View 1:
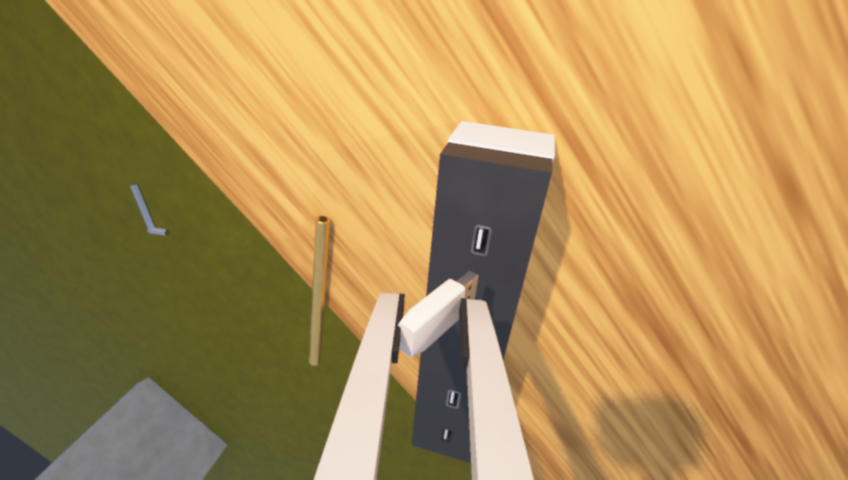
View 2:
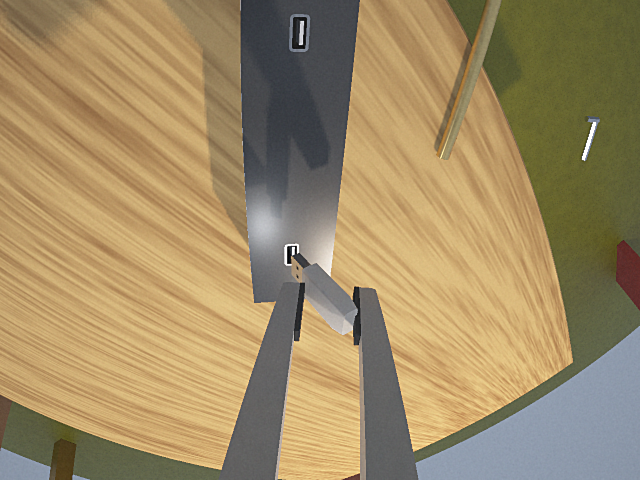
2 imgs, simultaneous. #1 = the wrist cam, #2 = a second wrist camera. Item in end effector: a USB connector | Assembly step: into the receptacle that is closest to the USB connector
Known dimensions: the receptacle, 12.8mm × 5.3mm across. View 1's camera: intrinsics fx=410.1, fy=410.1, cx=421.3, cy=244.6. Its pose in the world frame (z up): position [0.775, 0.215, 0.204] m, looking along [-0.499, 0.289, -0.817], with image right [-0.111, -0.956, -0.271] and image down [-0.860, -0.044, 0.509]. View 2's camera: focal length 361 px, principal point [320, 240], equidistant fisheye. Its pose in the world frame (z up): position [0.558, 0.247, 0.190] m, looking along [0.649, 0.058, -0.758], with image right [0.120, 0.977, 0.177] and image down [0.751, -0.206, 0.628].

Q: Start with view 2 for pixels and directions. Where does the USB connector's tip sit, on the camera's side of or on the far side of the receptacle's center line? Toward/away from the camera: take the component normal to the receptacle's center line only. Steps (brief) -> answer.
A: View 2: tip at [295, 263], receptacle at [291, 254]
View 1: tip at [472, 283], receptacle at [481, 240]
Let g be the gap along the axis, d the offset away from view 2's camera, and s the offset to the right in view 2
s ≈ 0.9 mm
In view 2 it looks 4.2 mm out along the axis: 0.67 g + 0.74 d = 4.2
In view 1 it looks 18.2 mm out along the axis: 0.52 g - 0.83 d + 0.21 s = 18.2
Solving: g = 17.9 mm, d = -10.5 mm
Answer: camera's side
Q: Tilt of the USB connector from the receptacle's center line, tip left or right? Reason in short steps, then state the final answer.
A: Tip at [295, 263]
30 mm back along its center line: [332, 303]
If it were straight, that would be at [304, 312]
The difference has a component of 29.3 px right
At about 2.41 px/mm, that's 29.3 / 2.41 = 12.2 mm
Its rear end leans asin(12.2 / 30) = 24° that way, so its tip points left
Answer: left
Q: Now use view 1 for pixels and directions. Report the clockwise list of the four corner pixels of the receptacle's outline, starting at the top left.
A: [477, 227], [489, 229], [484, 254], [473, 251]
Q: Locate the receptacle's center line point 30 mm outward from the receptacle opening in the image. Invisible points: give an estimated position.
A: [469, 280]
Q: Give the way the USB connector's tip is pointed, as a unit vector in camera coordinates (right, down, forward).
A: [0.64, -0.41, 0.65]
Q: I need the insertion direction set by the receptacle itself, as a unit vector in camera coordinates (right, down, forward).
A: [0.27, -0.51, 0.82]
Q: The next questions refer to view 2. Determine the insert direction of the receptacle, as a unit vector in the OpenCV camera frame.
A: [-0.18, -0.63, 0.76]
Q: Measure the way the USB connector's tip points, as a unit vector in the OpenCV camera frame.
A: [-0.56, -0.52, 0.64]
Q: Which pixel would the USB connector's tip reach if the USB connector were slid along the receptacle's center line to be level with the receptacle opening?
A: [290, 239]
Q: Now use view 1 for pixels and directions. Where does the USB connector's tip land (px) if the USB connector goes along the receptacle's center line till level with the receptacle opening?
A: [479, 260]
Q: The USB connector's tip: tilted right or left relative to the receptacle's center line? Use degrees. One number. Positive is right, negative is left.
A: 24
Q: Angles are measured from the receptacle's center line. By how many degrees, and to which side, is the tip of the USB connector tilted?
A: 24° to the right
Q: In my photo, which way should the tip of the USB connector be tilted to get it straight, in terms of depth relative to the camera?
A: Away from the camera
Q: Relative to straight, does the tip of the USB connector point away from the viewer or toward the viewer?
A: toward
